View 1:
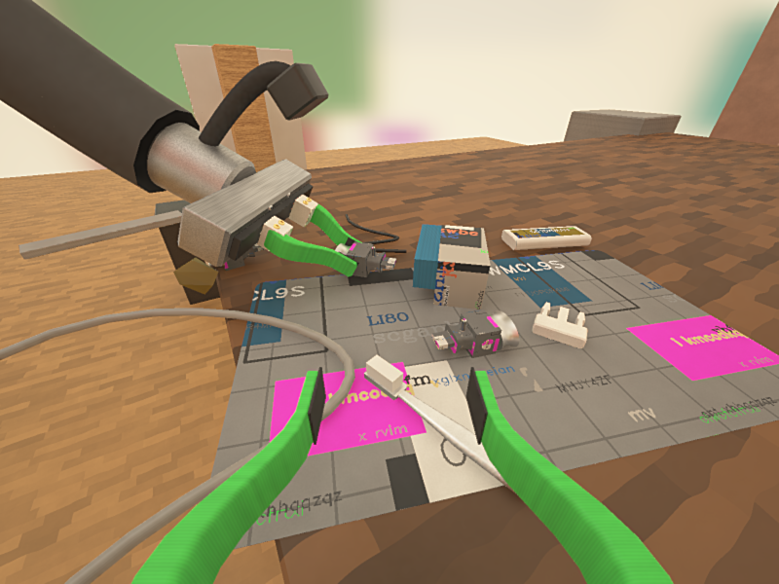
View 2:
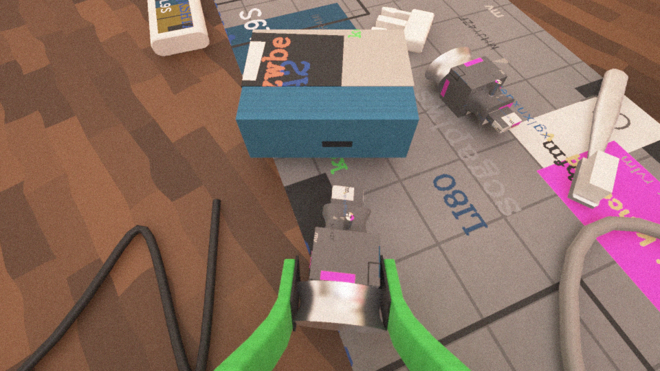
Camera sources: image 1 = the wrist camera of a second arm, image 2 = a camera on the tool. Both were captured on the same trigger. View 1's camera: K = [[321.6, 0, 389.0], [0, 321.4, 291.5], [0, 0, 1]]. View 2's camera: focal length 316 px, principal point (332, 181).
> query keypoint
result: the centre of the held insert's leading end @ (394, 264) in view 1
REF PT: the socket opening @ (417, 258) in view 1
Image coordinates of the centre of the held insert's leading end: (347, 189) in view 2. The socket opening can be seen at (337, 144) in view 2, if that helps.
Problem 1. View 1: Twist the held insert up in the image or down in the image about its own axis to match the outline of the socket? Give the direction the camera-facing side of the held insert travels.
up
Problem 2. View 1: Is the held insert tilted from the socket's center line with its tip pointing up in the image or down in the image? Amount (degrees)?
down, 2 degrees
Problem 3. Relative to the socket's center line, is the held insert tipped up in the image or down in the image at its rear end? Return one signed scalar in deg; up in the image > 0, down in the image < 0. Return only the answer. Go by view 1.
+2
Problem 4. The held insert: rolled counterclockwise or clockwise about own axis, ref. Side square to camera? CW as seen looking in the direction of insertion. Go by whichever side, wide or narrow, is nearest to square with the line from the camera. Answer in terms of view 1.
clockwise
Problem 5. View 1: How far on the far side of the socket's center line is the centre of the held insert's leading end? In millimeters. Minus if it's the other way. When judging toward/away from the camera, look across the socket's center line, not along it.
-1.1
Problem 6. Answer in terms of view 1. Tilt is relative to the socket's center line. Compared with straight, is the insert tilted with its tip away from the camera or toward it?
It's tilted with its tip toward the camera.
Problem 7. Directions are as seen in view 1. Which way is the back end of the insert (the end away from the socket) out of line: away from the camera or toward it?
Away from the camera
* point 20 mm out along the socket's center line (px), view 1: (394, 255)
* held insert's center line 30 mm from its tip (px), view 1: (361, 259)
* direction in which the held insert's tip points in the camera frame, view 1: [0.97, 0.15, -0.20]
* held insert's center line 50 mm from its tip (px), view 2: (338, 321)
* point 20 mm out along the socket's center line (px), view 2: (337, 184)
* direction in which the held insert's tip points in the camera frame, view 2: [0.08, -0.85, 0.51]
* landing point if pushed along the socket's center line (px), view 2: (346, 152)
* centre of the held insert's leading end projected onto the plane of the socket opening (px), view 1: (416, 266)
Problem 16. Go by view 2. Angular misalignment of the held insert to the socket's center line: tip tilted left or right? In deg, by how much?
right, 5 degrees
